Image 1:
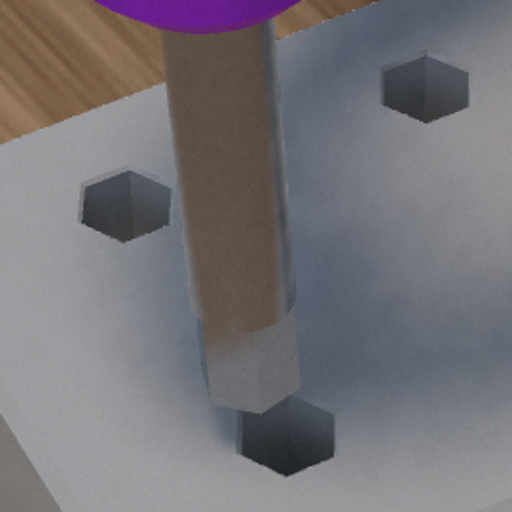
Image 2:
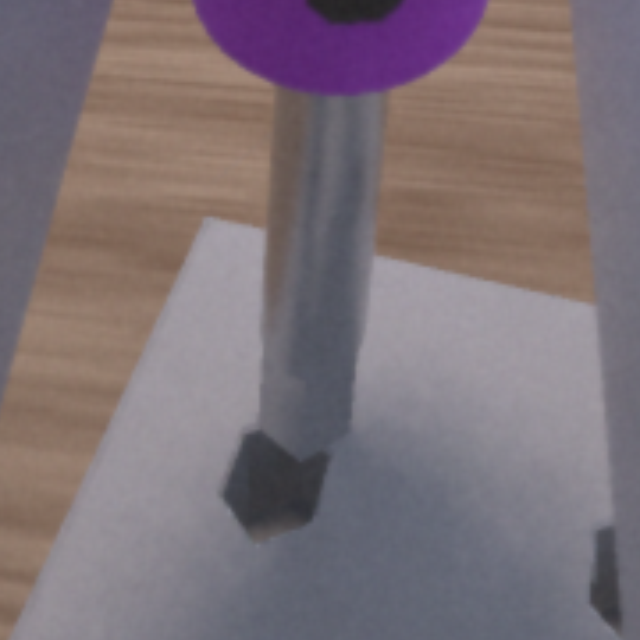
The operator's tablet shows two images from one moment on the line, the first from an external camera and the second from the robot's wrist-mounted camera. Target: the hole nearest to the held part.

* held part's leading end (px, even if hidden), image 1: (251, 383)
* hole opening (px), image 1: (287, 431)
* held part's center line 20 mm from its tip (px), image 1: (234, 204)
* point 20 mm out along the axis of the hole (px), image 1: (287, 274)
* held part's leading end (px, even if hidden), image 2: (306, 403)
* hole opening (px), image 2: (276, 474)
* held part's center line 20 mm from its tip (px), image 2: (321, 230)
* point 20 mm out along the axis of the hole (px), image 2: (261, 298)
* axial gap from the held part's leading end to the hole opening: 5.5 mm
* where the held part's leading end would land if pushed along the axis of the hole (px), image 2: (310, 449)
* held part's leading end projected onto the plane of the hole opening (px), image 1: (252, 424)
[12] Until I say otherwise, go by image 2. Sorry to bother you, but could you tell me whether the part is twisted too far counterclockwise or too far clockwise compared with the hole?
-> Counterclockwise
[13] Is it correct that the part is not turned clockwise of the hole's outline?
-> Yes
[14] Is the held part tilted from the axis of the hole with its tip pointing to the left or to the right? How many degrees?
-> 6.0° left
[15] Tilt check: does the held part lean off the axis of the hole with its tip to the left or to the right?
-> left
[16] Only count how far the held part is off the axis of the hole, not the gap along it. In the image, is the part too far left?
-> No
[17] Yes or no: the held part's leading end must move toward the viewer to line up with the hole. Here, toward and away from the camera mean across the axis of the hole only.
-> yes
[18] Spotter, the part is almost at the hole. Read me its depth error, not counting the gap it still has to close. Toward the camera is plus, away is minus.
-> -1.1 mm
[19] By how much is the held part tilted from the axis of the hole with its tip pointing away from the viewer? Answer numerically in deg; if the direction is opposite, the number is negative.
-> 2.7
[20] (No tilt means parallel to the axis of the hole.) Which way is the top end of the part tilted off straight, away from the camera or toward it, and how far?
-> Toward the camera, 2.7 degrees
